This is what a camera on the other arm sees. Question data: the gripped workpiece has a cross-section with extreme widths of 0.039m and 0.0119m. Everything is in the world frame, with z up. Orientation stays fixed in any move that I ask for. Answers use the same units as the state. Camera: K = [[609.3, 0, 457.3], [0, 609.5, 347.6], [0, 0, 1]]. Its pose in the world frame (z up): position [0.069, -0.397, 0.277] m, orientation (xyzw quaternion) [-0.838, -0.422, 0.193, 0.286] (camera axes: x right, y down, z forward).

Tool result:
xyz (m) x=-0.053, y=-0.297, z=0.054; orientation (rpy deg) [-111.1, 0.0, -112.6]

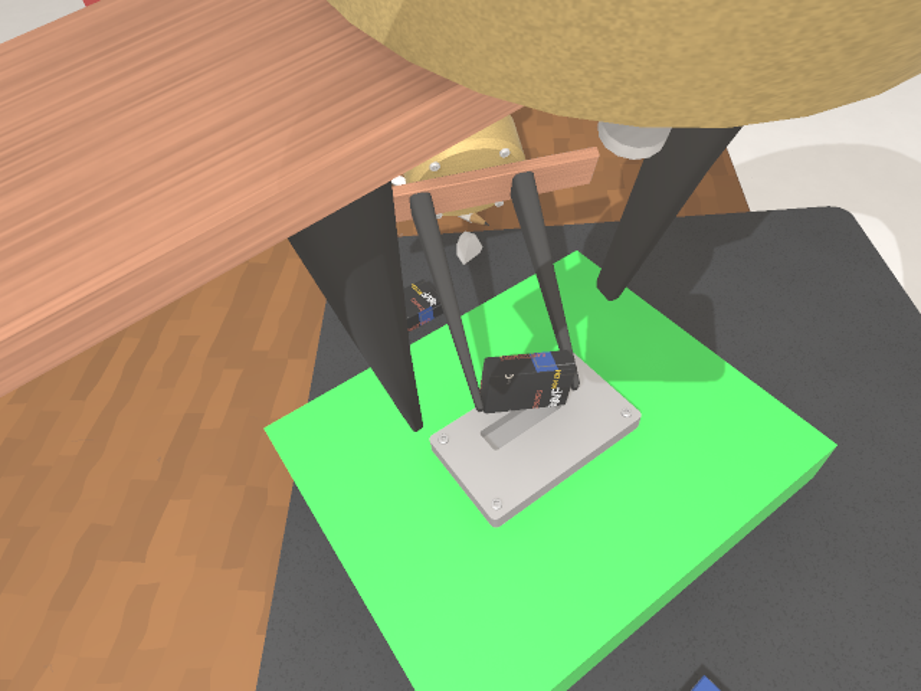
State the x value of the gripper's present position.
-0.053

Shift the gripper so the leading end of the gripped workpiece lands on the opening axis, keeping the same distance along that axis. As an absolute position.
x=-0.050, y=-0.300, z=0.054
